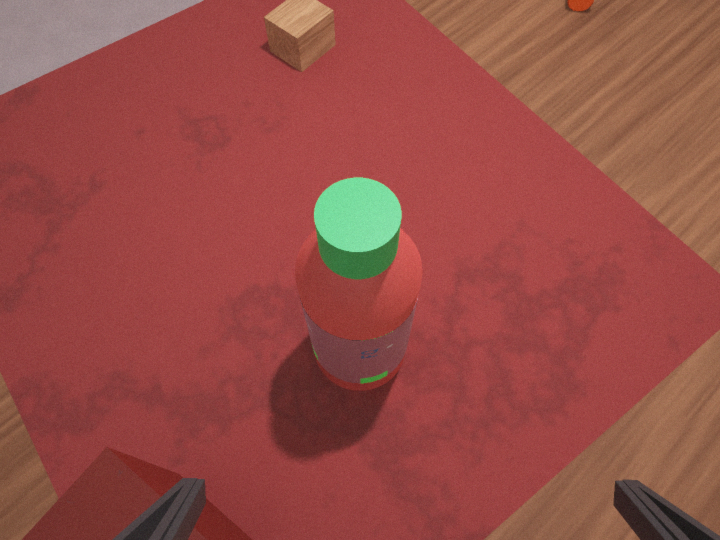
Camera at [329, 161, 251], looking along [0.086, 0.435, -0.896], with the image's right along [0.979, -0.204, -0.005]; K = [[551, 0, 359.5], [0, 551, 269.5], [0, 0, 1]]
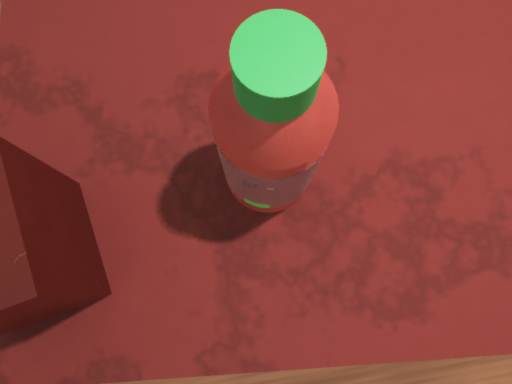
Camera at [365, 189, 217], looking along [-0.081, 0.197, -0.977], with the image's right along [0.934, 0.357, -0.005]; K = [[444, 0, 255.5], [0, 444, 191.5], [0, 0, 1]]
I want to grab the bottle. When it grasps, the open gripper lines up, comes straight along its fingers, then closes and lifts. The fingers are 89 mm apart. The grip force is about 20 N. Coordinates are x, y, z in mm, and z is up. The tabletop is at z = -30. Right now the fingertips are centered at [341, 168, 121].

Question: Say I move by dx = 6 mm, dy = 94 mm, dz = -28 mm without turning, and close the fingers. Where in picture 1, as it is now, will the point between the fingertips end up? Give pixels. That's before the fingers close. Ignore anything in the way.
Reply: [353, 201]

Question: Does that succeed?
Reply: Yes
